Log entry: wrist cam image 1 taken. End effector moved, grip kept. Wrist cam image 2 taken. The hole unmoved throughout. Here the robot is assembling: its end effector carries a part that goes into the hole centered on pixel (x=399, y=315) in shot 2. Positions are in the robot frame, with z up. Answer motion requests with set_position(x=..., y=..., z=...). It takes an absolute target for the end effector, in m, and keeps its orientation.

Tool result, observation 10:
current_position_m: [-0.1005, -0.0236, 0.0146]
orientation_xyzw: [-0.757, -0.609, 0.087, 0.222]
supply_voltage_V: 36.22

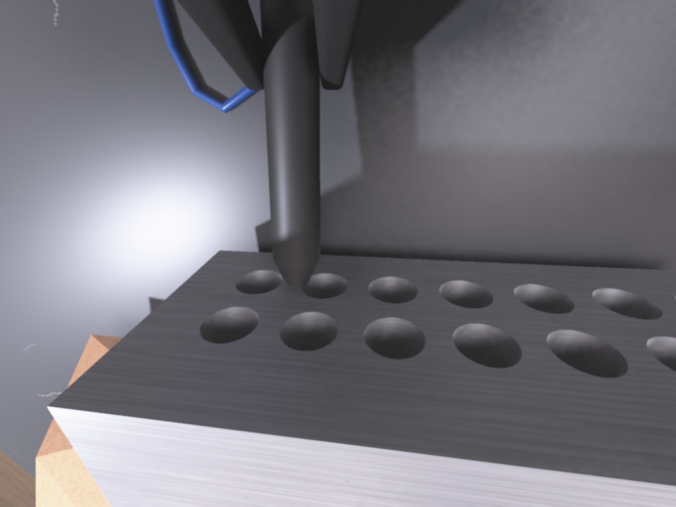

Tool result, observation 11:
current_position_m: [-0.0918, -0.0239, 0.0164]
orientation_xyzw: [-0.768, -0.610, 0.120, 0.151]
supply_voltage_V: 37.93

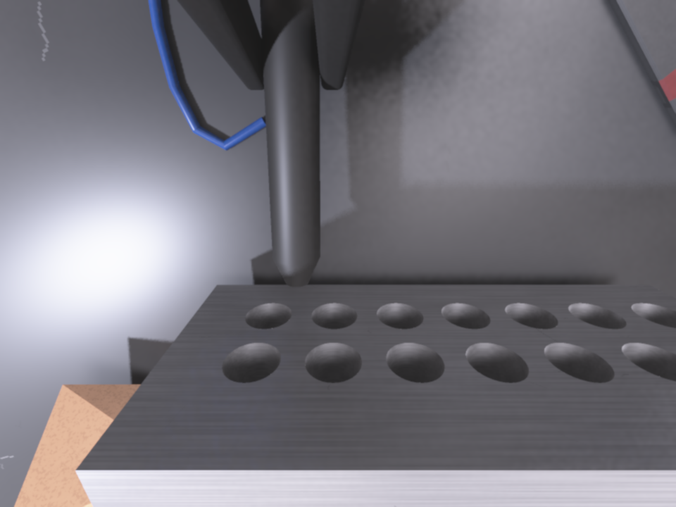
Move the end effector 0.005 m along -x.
set_position(x=-0.0968, y=-0.0239, z=0.0164)

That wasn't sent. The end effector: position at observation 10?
[-0.1005, -0.0236, 0.0146]

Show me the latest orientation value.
[-0.768, -0.610, 0.120, 0.151]
